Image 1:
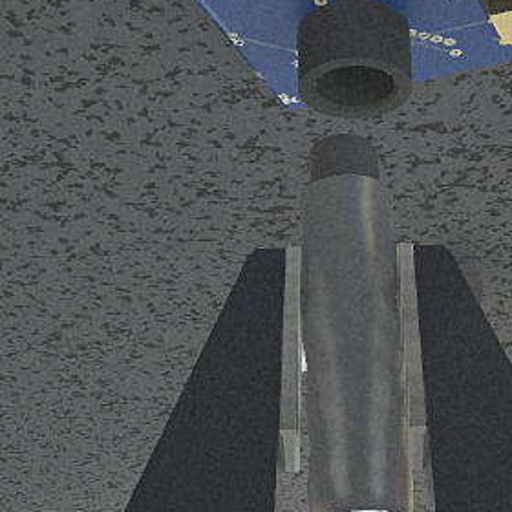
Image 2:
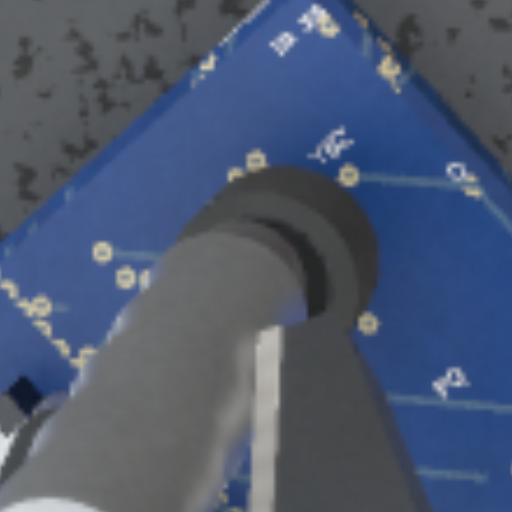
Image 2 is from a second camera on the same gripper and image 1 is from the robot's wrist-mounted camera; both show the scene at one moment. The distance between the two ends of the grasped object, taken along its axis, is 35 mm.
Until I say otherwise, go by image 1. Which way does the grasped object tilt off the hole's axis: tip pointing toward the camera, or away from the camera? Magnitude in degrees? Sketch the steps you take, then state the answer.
If it were straight, the grasped object would be seen about 61° from end-on
It's seen about 56° from end-on
Its rear end leans 61 - 56 = 5° toward the camera, so its tip points away from the camera
Answer: away, 5°
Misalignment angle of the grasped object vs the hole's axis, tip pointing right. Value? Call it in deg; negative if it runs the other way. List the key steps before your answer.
Tip at (343, 152)
30 mm back along its center line: (359, 467)
If it were straight, that would be at (350, 478)
The difference has a component of 9.1 px right
At about 12.55 px/mm, that's 9.1 / 12.55 = 0.7 mm
Its rear end leans asin(0.7 / 30) = 1° that way, so its tip points left
Answer: -1
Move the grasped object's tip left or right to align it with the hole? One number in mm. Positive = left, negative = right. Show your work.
Tip at (343, 152), hole at (355, 89)
Gap along the axis ≈ 5.5 mm
Pushed straight in, it lands at (342, 100)
Its miss has a component of 13.3 px left
Scale that way ≈ 11.01 px/mm
Offset = 13.3 / 11.01 = 1.2 mm
Answer: -1.2
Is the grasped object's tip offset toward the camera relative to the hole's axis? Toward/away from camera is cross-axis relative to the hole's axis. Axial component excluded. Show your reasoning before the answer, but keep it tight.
Image 1: tip at (343, 152), hole at (355, 89)
Image 2: tip at (245, 276), hole at (261, 288)
Let g be the gap along the axis, d the offset away from image 1's camera, and s the offset to the right in image 1
s ≈ -1.2 mm
In image 1 it looks 5.6 mm out along the axis: 0.85 g + 0.53 d = 5.6
In image 2 it looks -1.0 mm across the axis (right is positive): -0.87 d - 0.49 s = -1.0
Solving: g = 5.5 mm, d = 1.8 mm
Answer: no
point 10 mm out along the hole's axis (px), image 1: (357, 187)
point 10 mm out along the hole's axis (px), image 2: (216, 342)
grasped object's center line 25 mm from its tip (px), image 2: (121, 483)
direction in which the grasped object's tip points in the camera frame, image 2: [0.17, -0.31, 0.94]
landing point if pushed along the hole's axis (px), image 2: (269, 248)
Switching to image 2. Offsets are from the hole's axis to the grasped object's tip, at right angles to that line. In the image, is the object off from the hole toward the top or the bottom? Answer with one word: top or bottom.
top
